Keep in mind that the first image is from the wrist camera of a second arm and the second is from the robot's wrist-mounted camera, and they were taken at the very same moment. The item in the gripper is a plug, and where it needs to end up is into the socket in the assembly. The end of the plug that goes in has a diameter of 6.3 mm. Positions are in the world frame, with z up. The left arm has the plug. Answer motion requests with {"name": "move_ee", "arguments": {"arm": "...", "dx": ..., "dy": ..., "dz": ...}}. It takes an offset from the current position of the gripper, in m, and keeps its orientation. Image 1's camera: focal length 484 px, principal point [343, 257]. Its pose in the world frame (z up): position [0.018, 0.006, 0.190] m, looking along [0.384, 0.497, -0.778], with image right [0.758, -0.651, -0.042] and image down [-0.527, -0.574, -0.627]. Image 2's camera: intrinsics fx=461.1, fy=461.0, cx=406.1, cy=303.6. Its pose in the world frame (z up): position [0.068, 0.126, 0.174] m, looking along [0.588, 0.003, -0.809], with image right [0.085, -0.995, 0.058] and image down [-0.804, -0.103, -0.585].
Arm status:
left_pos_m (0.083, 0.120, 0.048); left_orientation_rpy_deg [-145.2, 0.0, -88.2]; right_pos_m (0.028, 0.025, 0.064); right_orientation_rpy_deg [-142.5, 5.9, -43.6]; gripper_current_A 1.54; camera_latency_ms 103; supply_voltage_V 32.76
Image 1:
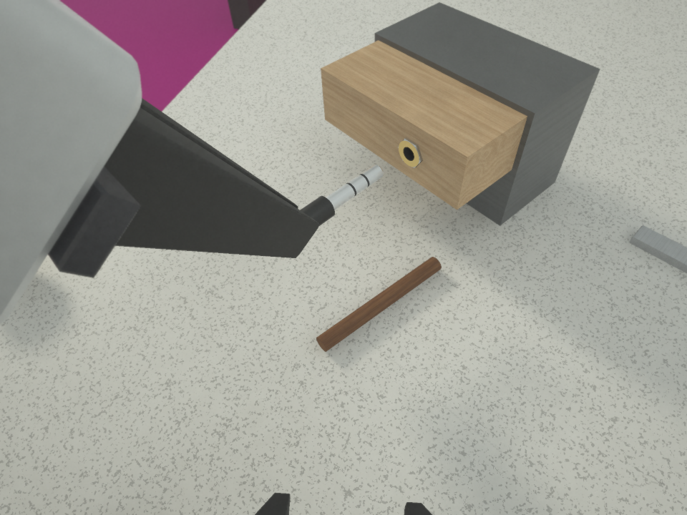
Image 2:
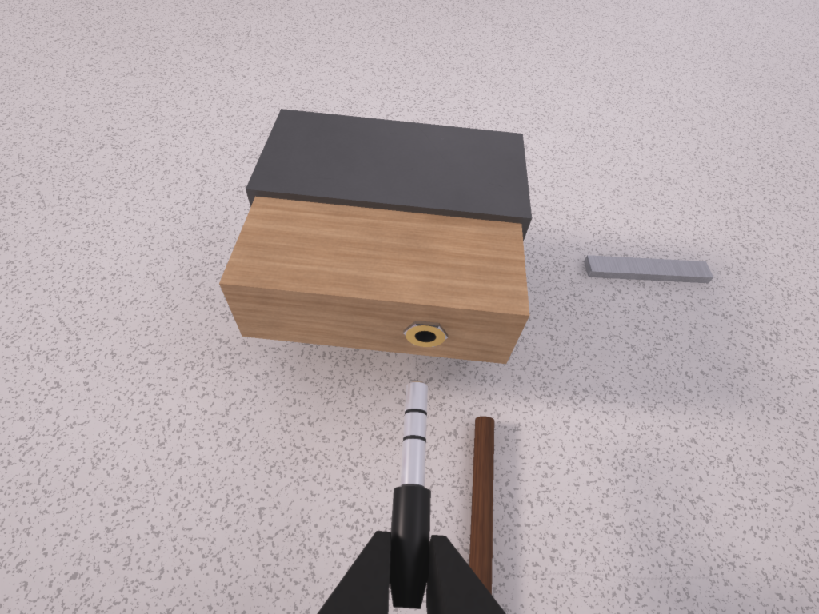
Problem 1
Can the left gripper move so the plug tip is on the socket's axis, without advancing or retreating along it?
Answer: {"name": "move_ee", "arguments": {"arm": "left", "dx": 0.000, "dy": -0.001, "dz": 0.000}}
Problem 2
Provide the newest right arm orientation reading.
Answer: [-142.5, 5.9, -43.6]
